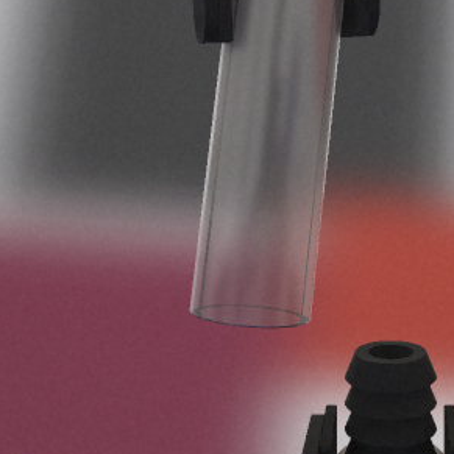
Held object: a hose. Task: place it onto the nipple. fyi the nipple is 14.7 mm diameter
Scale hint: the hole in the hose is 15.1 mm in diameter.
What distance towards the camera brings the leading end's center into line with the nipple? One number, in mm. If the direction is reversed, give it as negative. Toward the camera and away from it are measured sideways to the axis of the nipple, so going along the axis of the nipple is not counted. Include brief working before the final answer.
Leading end at (250, 315), nipple at (390, 351)
Gap along the axis ≈ 9.3 mm
Pushed straight on, it lands at (250, 380)
Its miss has a component of 25.1 px nearer to the camera
Scale that way ≈ 2.2 px/mm
Offset = 25.1 / 2.2 = 11.4 mm
Answer: -11.4
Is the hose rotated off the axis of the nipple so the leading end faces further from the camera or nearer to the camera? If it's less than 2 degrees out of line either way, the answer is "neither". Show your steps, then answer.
If it were straight, the hose would be seen about 74° from end-on
It's seen about 80° from end-on
Its rear end leans 80 - 74 = 6° further from the camera, so its leading end points nearer to the camera
Answer: Nearer
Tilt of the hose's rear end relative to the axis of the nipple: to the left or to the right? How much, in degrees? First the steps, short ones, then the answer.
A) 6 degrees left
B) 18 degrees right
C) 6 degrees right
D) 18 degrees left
Leading end at (250, 315)
30 mm back along its center line: (273, 111)
If it were straight, that would be at (251, 110)
The difference has a component of 20.8 px to the right
At about 6.76 px/mm, that's 20.8 / 6.76 = 3.1 mm
Its rear end leans asin(3.1 / 30) = 6° that way, so its leading end points to the left
Answer: C
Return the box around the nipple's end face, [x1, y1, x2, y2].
[355, 340, 426, 363]
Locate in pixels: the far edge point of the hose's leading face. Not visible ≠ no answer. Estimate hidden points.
(254, 305)
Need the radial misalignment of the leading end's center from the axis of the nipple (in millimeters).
24.3 mm
